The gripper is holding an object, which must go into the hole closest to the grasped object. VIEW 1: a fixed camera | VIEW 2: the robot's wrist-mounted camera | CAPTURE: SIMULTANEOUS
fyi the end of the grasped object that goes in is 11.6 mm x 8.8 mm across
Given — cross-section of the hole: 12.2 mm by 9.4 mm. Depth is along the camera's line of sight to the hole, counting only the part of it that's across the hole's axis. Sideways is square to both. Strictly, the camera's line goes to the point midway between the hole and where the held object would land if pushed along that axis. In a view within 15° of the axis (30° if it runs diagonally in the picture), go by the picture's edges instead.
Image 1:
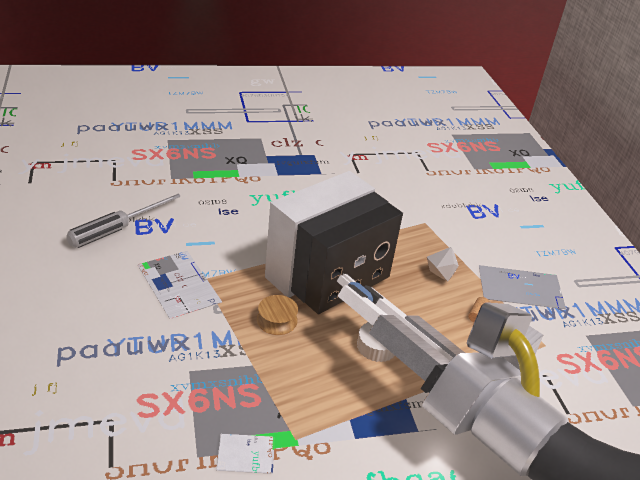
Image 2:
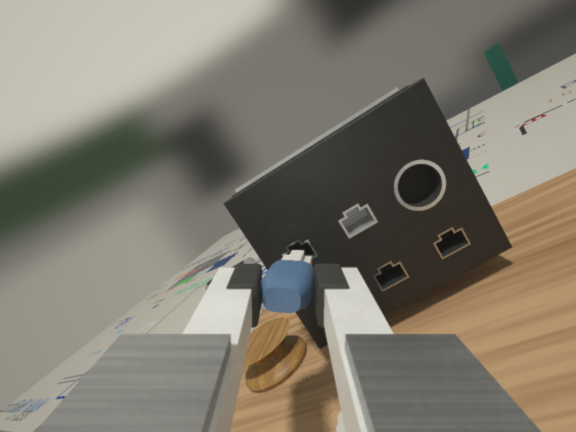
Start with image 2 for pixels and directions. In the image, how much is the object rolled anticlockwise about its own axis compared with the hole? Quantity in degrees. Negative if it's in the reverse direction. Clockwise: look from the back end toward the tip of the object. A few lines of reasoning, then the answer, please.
Across its tip, its midline runs from (284, 261) to (311, 263)
Matched to the hole, that would run from (286, 268) to (309, 256)
So it's rolled about 32° clockwise
Answer: -32
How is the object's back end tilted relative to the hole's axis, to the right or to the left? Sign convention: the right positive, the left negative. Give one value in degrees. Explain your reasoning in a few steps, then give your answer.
Tip at (298, 262)
30 mm back along its center line: (285, 290)
If it were straight, that would be at (296, 292)
The difference has a component of 11.3 px to the left
At about 2.99 px/mm, that's 11.3 / 2.99 = 3.8 mm
Its back end leans asin(3.8 / 30) = 7° that way, so its tip points to the right
Answer: -7
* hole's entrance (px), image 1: (336, 273)
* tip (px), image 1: (342, 279)
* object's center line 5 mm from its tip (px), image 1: (345, 281)
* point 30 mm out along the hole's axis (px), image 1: (358, 291)
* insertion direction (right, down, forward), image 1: [-0.65, -0.52, 0.55]
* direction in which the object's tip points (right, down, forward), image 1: [-0.58, -0.49, 0.65]
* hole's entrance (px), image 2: (299, 255)
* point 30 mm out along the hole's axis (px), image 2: (299, 281)
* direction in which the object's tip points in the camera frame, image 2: [0.17, -0.18, 0.97]
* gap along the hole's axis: 8.9 mm
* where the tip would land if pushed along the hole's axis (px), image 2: (298, 256)
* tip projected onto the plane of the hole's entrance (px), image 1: (336, 273)
